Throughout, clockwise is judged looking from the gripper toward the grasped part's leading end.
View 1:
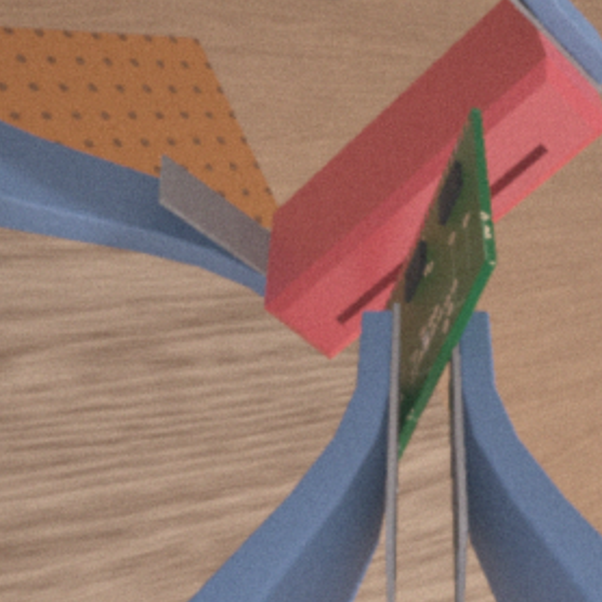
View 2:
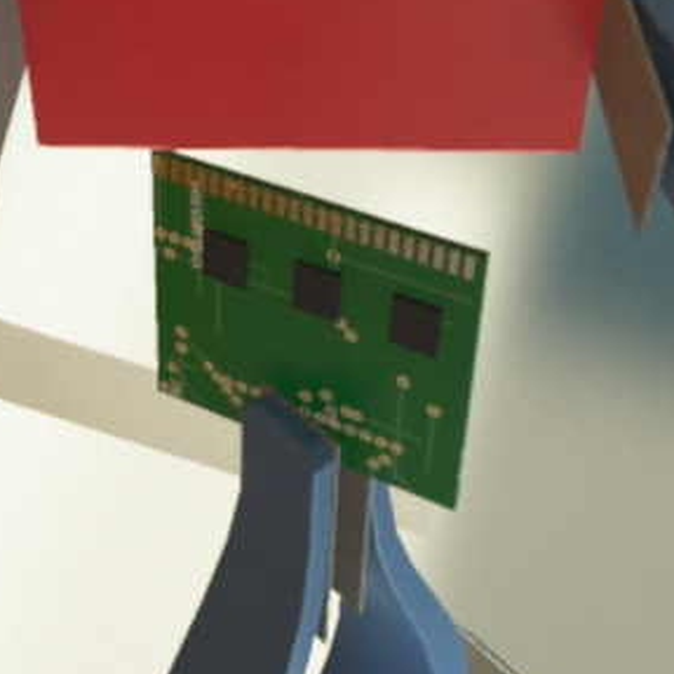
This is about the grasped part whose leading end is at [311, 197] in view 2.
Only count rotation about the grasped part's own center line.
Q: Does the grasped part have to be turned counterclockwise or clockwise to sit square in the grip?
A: Counterclockwise
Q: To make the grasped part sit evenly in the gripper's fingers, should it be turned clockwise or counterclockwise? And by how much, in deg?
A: Counterclockwise, 20.8°
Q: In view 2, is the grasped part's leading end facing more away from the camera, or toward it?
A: Toward
